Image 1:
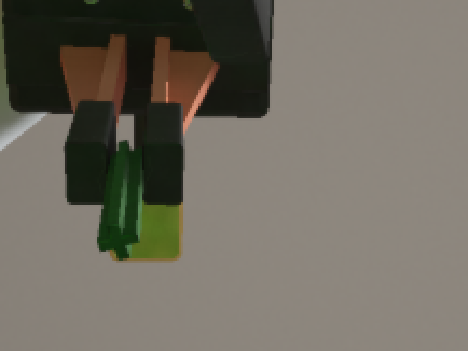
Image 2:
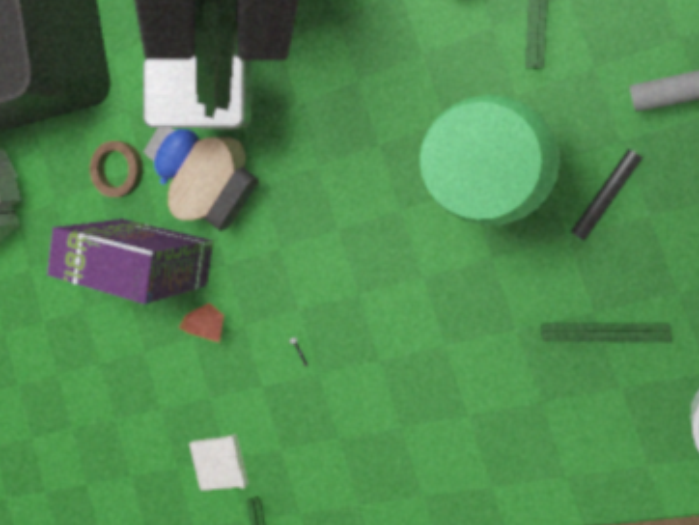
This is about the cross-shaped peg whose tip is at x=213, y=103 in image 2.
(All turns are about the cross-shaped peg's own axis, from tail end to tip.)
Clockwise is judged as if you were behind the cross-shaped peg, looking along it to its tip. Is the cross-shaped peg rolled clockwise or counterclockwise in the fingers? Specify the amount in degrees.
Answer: 16 deg clockwise
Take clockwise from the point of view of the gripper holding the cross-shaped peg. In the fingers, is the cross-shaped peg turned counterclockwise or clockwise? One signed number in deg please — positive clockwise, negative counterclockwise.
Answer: 16
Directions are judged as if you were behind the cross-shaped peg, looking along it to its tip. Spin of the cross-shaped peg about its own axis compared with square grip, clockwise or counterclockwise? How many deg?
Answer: 16 deg clockwise
